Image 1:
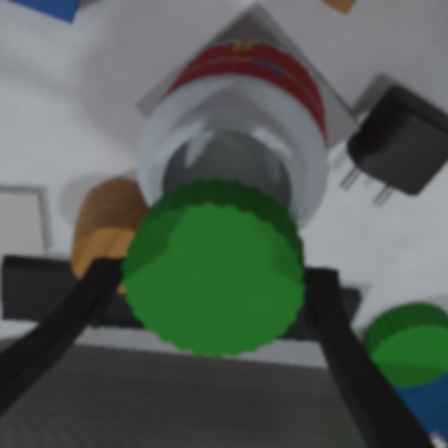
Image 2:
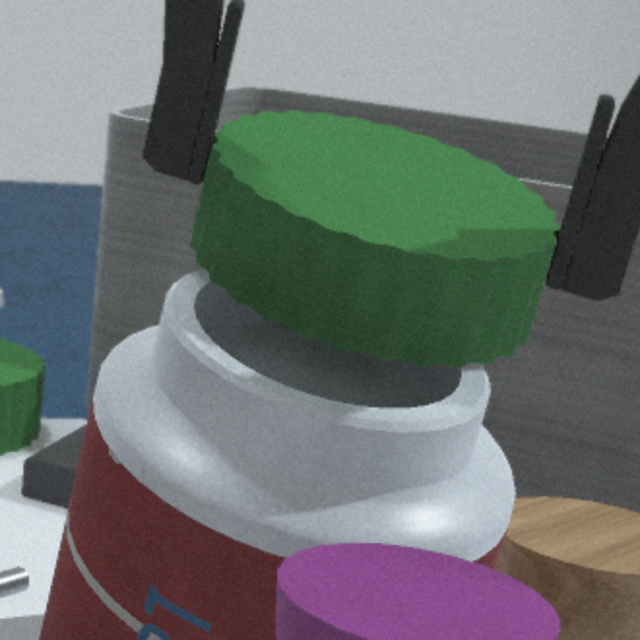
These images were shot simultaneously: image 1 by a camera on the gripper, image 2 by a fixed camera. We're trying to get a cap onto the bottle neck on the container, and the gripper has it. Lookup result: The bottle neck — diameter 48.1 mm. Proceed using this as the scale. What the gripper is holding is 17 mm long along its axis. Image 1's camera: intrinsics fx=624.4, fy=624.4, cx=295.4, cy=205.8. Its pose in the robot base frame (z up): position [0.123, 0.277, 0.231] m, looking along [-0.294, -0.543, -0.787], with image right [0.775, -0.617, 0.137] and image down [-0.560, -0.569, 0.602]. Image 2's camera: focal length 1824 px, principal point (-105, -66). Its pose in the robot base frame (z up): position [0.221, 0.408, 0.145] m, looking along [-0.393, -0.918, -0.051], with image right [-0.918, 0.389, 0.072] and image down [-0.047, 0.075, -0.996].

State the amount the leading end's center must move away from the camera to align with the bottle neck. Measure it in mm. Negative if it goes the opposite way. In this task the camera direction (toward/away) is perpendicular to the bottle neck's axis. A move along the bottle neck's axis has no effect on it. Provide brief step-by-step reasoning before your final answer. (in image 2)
Image 2: leading end at (357, 278), bottle neck at (326, 335)
Image 1: leading end at (220, 255), bottle neck at (226, 191)
Let g be the gap along the axis, d the offset away from image 2's camera, and s the offset to the right in image 2
s ≈ 2.3 mm
In image 2 it looks 10.0 mm out along the axis: 0.91 g + 0.42 d = 10.0
In image 1 it looks 19.8 mm out along the axis: 0.44 g + 0.87 d + 0.23 s = 19.8
Solving: g = 1.0 mm, d = 21.6 mm
=> -21.6
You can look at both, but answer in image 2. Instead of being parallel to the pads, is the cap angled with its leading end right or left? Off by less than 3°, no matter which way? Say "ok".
ok
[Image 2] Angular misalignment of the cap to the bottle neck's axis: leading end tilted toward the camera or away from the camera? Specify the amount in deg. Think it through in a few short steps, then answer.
If it were straight, the cap would be seen about 67° from end-on
It's seen about 67° from end-on
Its back end leans 67 - 67 = 0°
=> 0°
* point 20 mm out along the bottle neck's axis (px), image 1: (218, 222)
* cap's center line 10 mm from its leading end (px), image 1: (216, 272)
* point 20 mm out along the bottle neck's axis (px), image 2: (357, 212)
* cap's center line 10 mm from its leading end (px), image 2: (372, 221)
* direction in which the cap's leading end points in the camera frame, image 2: [-0.17, 0.95, 0.27]
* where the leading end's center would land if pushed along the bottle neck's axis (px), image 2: (355, 283)
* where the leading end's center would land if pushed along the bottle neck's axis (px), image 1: (221, 253)
